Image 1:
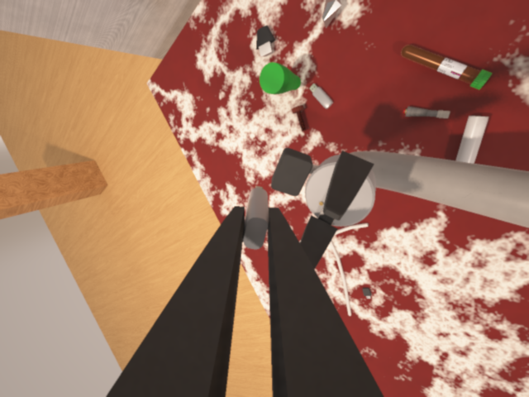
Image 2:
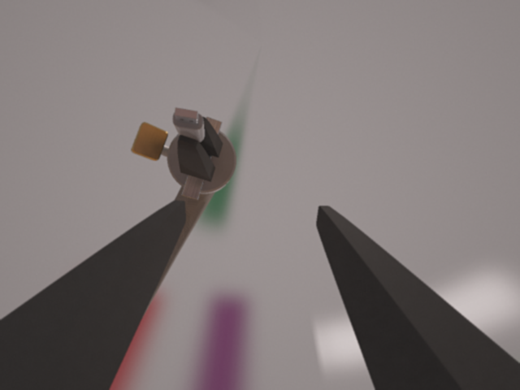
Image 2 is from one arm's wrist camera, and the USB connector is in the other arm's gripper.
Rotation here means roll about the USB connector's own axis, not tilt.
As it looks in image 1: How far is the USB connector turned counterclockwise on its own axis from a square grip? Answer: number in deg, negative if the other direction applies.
-10
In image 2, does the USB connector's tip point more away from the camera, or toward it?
toward
